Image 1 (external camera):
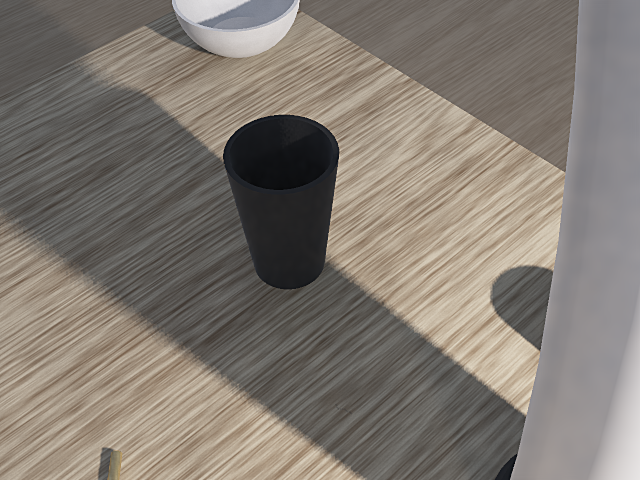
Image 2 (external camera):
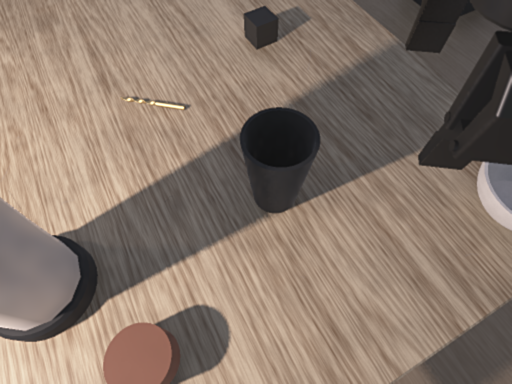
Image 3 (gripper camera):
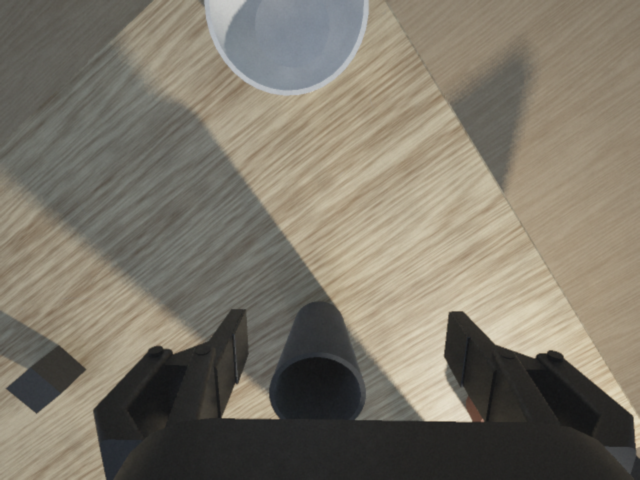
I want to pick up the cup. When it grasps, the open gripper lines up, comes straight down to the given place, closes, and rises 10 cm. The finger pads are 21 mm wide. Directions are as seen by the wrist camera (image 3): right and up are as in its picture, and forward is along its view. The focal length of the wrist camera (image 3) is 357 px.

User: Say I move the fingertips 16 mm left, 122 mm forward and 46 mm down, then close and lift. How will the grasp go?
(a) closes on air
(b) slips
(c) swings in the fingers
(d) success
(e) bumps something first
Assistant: d

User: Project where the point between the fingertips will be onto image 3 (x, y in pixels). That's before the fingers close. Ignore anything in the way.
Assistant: (313, 351)

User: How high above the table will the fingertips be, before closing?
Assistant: 57 mm

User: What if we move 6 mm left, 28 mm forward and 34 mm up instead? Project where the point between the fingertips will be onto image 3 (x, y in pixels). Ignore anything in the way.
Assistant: (331, 249)

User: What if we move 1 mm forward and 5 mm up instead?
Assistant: (346, 320)

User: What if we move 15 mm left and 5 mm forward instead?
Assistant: (312, 330)

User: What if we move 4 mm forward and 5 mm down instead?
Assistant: (345, 343)
